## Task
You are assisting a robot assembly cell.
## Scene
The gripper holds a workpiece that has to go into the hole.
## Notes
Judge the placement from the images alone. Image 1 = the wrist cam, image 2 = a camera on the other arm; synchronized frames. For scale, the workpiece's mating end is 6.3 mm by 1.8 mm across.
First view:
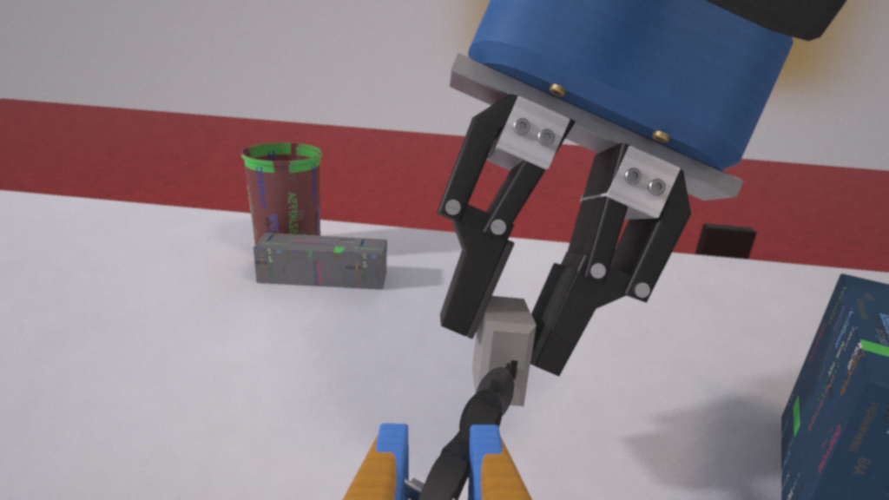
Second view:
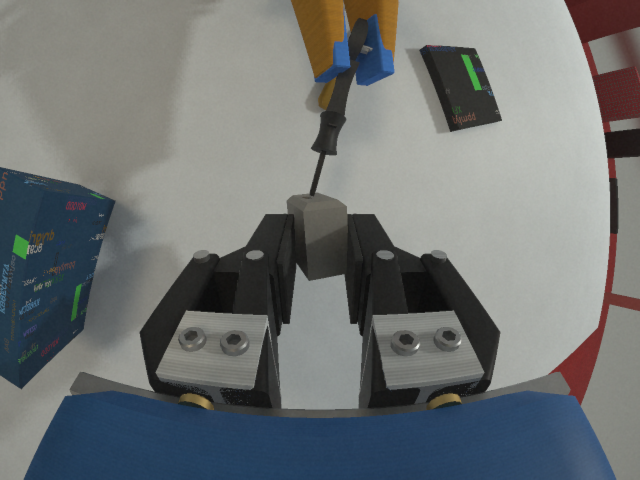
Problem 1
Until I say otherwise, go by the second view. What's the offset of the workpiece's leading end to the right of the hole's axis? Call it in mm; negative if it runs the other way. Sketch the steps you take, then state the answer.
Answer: Tip at (311, 195), hole at (306, 197)
Gap along the axis ≈ 0.6 mm
Pushed straight in, it lands at (311, 197)
Its miss has a component of 4.8 px to the right
Scale that way ≈ 2.72 px/mm
Offset = 4.8 / 2.72 = 1.8 mm
Answer: 1.8
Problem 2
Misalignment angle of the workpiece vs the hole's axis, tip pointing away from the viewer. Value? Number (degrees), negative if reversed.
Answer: -5
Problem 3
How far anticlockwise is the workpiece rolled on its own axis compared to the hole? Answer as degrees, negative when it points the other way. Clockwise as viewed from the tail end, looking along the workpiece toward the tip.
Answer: -14
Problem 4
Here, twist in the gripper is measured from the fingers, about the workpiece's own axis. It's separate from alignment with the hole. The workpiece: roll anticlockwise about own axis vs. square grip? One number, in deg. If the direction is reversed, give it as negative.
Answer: -19
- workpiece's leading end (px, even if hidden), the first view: (507, 370)
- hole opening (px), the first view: (513, 370)
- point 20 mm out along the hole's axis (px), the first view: (523, 405)
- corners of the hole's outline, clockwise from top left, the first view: (511, 360), (518, 360), (515, 380), (508, 380)
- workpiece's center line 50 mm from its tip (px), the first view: (455, 465)
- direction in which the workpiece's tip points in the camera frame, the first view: [0.33, -0.20, 0.92]
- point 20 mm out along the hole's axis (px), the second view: (303, 143)
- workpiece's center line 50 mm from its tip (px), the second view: (346, 72)
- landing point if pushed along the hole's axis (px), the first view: (507, 369)
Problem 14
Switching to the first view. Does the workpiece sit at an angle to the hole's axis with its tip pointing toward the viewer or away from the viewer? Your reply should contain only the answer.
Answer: away
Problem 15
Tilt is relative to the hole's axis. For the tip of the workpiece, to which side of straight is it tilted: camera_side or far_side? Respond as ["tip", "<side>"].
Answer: ["tip", "far_side"]
